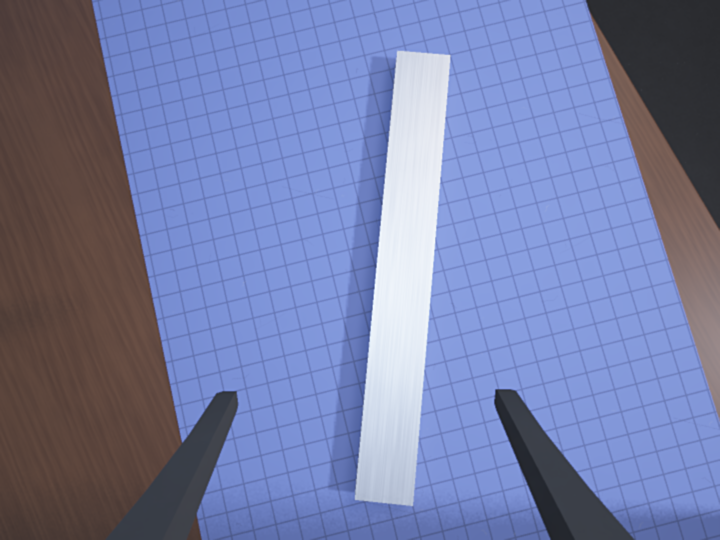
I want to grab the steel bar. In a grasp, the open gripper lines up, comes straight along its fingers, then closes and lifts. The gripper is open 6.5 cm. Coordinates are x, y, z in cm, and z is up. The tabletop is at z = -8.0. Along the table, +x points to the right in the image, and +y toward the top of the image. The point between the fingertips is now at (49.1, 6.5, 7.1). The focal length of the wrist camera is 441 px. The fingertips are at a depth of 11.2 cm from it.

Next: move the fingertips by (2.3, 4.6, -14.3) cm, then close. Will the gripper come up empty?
No

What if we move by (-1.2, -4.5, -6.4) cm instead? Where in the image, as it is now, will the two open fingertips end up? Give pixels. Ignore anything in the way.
(249, 483) and (417, 482)

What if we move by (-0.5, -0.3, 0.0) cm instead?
(216, 411) and (473, 409)

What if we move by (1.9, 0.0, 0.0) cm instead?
(311, 398) and (569, 396)

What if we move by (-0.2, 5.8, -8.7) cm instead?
(290, 232) and (431, 230)
